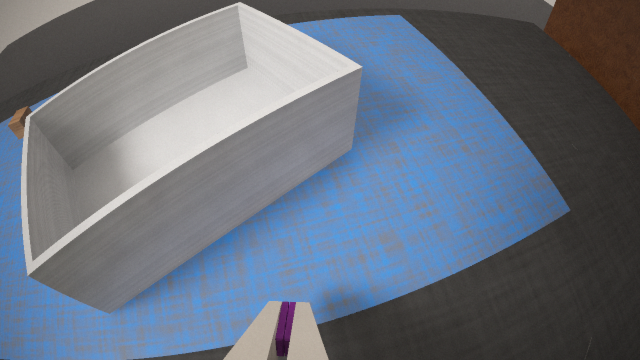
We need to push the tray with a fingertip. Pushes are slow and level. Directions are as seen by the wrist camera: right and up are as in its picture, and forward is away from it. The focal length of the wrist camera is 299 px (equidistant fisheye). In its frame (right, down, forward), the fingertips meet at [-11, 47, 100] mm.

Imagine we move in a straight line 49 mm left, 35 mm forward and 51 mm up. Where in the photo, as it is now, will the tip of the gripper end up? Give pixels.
[194, 171]

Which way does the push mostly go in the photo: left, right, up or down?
up

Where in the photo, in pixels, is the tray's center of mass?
[175, 137]

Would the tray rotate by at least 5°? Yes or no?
No

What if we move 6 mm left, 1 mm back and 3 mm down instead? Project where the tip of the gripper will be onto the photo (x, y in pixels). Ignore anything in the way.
[273, 316]

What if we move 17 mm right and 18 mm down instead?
[336, 350]

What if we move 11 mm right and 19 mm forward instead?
[320, 291]
